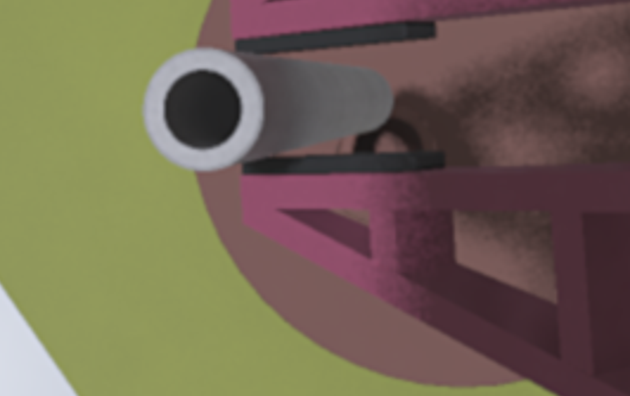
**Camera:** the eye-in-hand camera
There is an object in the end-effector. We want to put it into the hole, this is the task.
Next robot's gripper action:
Swing the object's back end 9° to the right and 7° toward the top of the picture, pivoting on its leading end. Move the object 5.8 mm to the right and 5.8 mm toward the bottom of the picture. Then guide it straight in.
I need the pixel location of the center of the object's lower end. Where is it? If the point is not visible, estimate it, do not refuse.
x=360, y=99
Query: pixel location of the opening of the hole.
x=388, y=152
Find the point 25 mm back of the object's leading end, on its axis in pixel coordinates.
x=342, y=100
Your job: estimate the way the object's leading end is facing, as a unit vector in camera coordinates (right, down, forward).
[0.11, 0.08, 0.99]
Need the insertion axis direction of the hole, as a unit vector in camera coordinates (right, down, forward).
[-0.05, 0.21, 0.98]
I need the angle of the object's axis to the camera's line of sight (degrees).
6
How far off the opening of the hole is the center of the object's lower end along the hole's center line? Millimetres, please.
Hard to tell when looking along the axis: probably 0 to 28 mm. A side view would help.
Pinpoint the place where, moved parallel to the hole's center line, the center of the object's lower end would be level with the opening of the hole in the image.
x=352, y=115
